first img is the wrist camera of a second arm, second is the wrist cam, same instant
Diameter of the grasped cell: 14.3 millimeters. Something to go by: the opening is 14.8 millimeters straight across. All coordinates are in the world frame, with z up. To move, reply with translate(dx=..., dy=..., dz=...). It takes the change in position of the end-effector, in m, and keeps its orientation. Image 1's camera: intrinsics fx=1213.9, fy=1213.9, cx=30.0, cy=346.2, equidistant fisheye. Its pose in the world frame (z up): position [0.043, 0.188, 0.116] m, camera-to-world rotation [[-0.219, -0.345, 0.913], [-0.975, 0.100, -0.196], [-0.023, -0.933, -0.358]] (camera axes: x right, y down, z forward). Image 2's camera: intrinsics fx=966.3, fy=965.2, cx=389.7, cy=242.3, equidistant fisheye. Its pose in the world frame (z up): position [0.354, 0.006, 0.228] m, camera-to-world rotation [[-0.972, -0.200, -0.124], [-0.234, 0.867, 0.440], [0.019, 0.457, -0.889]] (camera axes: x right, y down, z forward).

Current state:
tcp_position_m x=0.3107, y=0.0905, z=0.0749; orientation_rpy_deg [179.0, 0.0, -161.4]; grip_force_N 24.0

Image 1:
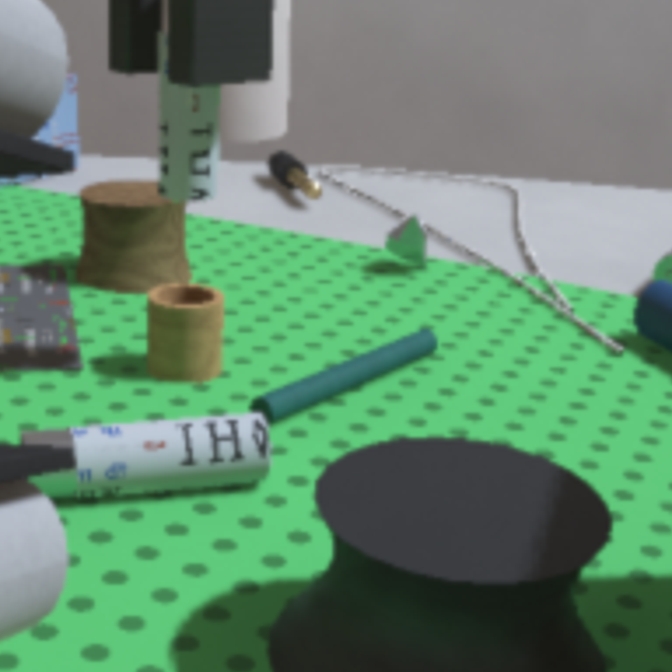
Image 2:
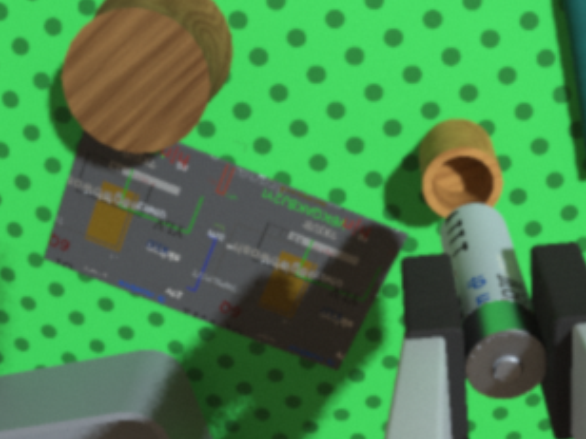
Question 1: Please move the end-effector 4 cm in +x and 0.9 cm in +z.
translate(dx=0.0400, dy=0.0000, dz=0.0090)

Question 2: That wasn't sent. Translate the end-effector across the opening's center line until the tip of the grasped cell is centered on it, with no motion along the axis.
translate(dx=0.0000, dy=0.0000, dz=0.0000)
